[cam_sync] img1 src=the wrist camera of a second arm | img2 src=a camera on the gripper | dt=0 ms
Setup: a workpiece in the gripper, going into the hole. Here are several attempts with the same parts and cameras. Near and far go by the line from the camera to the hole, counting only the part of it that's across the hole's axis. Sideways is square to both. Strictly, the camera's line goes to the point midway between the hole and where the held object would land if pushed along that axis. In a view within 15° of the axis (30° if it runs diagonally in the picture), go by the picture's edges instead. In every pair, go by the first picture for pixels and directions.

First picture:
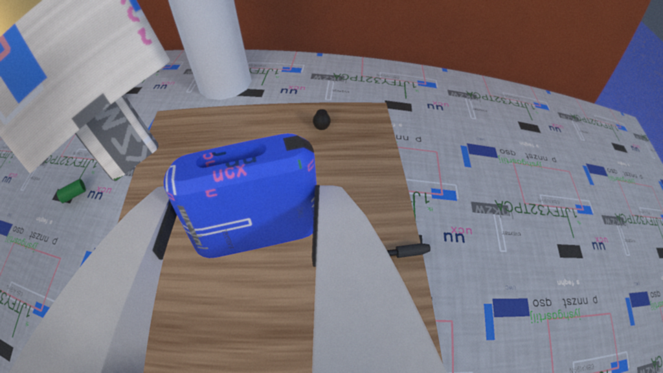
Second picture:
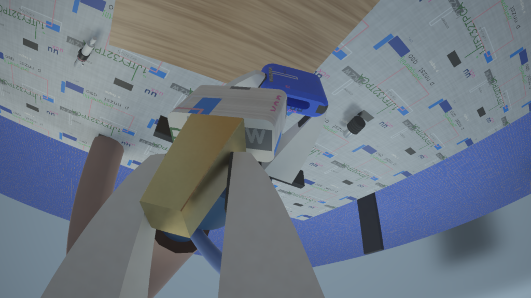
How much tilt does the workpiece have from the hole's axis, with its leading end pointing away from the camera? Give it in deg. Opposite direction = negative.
-11

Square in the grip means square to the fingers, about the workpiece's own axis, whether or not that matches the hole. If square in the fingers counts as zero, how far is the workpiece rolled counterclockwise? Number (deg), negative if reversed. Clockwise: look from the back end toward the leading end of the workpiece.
-1
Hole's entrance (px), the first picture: [230, 155]
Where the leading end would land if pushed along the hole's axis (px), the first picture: [138, 169]

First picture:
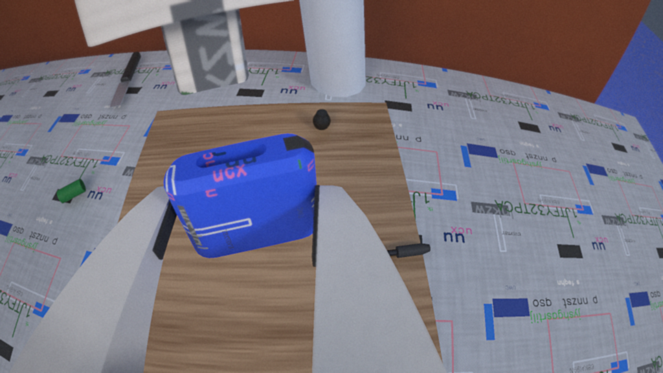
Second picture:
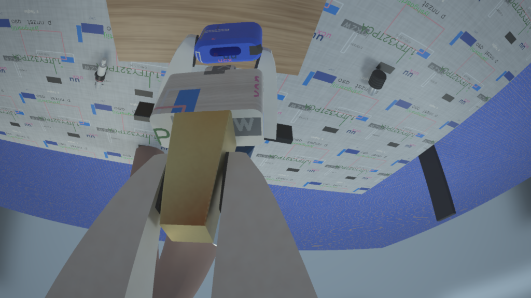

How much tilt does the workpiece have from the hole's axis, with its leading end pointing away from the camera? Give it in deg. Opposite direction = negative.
0

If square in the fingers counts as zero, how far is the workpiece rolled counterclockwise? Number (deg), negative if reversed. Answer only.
0
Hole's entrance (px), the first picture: [230, 155]
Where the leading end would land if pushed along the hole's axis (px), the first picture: [230, 155]

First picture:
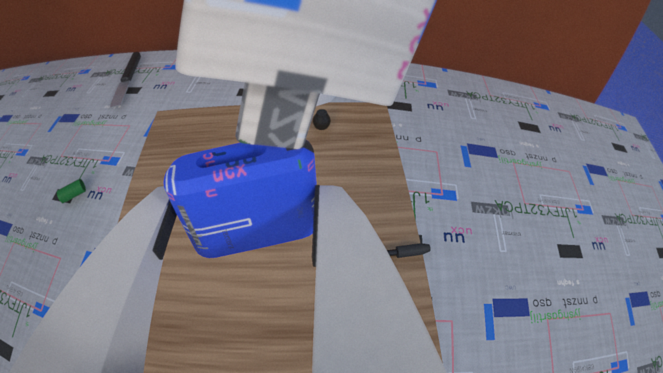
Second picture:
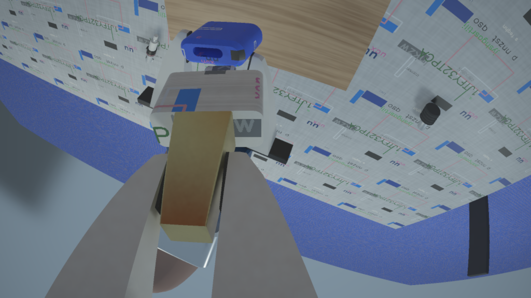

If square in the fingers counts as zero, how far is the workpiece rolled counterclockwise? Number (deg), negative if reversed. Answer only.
-2
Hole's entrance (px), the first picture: [230, 155]
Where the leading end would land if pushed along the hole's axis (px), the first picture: [272, 160]
